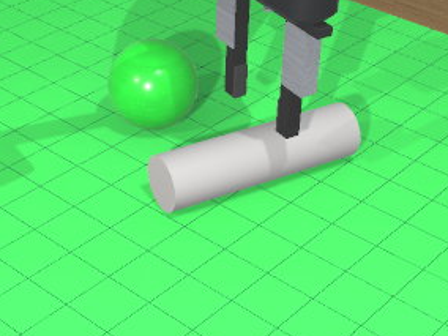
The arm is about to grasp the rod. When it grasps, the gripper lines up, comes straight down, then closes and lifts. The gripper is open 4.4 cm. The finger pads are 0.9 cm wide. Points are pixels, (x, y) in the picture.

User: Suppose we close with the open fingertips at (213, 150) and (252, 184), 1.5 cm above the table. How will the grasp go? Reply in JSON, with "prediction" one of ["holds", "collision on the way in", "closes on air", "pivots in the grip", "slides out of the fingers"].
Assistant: {"prediction": "holds"}
